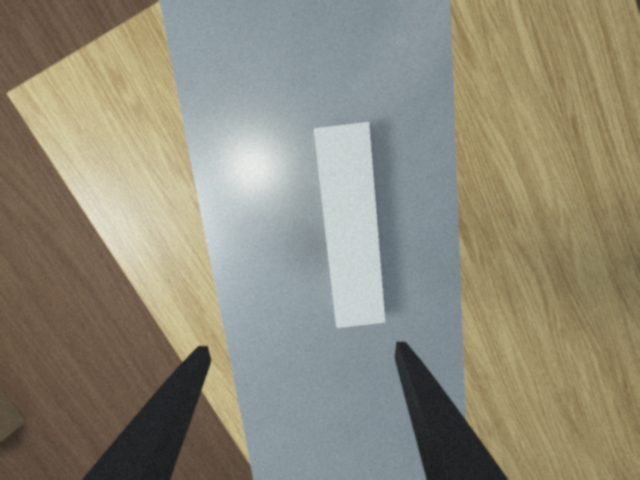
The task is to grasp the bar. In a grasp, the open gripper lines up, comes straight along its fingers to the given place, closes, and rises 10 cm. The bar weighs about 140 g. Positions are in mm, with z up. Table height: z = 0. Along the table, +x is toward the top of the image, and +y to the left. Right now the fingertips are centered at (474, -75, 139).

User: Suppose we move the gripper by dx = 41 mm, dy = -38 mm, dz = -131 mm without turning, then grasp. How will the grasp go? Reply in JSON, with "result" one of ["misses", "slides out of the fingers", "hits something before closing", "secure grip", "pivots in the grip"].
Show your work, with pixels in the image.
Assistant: Open fingertips: (300, 231) and (404, 229)
Their height above the table: 8 mm
Way in: clear.
The fingers overlap it by 13 mm from their tips.
Width at the pads: 45 mm
Once gripped, the pads press on it about 5° from head-on.
Weight: about 140 g
Center of mass: (350, 229)
The pads can hold that.
Answer: {"result": "secure grip"}
